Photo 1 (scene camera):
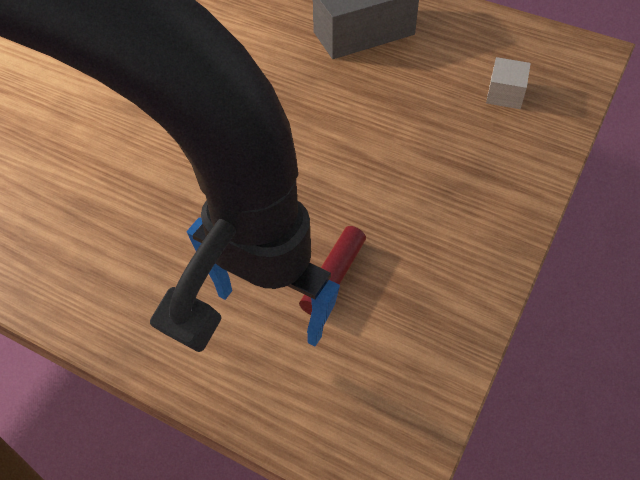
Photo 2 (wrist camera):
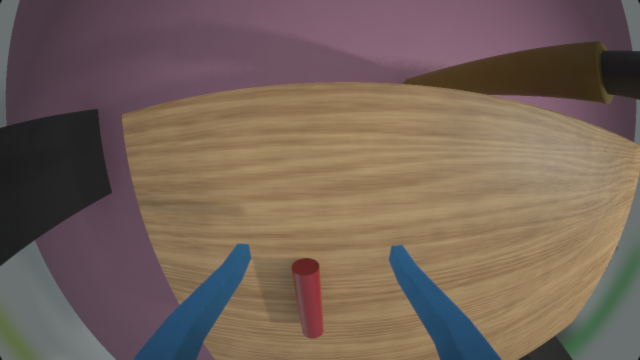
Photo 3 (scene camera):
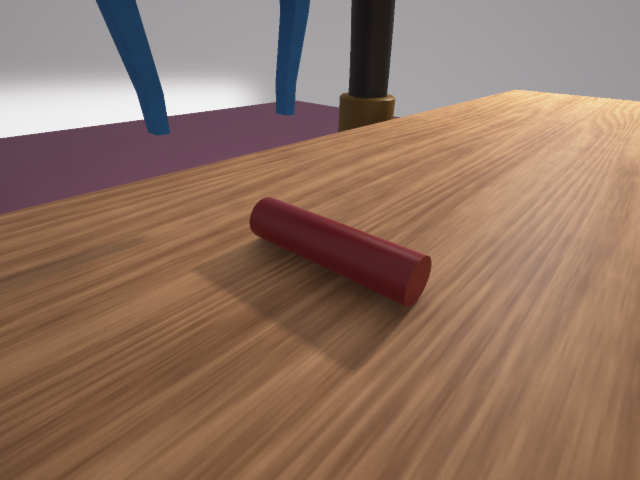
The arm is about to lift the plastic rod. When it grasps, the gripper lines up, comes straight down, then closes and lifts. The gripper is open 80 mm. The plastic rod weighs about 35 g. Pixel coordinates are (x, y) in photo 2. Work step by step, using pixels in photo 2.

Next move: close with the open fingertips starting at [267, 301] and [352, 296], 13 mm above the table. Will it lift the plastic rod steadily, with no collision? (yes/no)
Way in: clear.
The fingers overlap it by 11 mm from their tips.
Width at the pads: 23 mm
Once gripped, the pads press on it about 5° from head-on.
Weight: about 35 g
Center of mass: [309, 303], 6 mm horizontally from the middle of where it's gripped
The pads can hold that.
Answer: yes
